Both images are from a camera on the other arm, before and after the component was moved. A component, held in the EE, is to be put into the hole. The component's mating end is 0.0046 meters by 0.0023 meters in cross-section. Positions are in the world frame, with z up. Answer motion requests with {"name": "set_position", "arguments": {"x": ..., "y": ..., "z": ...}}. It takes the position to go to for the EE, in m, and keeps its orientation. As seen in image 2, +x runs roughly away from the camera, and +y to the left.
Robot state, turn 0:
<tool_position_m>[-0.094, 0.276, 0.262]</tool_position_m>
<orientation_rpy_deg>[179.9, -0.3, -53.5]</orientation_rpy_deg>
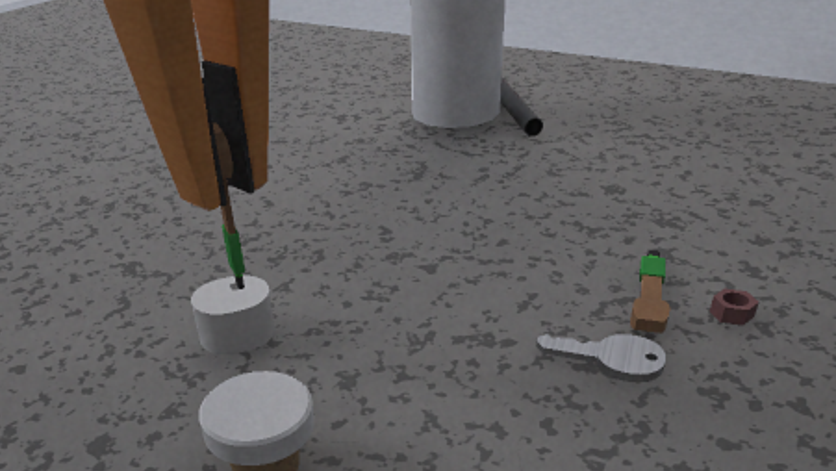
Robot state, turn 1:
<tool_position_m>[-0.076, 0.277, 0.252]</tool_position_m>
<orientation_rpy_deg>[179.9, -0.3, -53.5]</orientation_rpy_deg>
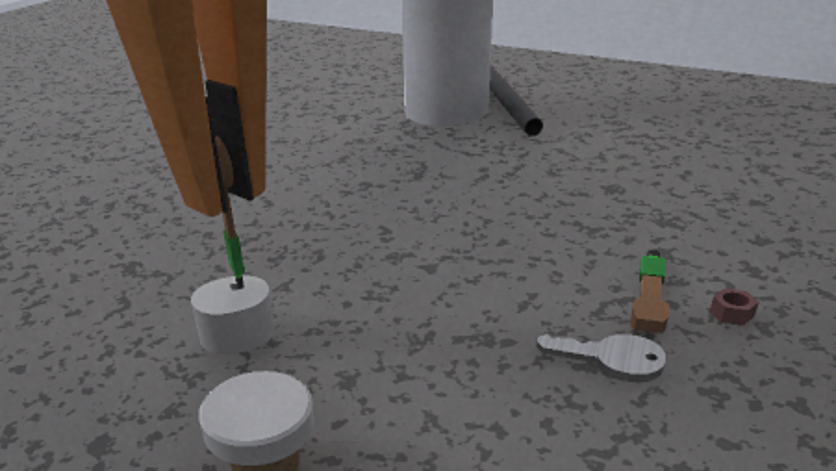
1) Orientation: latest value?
[179.9, -0.3, -53.5]
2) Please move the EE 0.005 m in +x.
{"name": "set_position", "arguments": {"x": -0.071, "y": 0.277, "z": 0.252}}
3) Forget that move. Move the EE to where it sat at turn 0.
{"name": "set_position", "arguments": {"x": -0.094, "y": 0.276, "z": 0.262}}
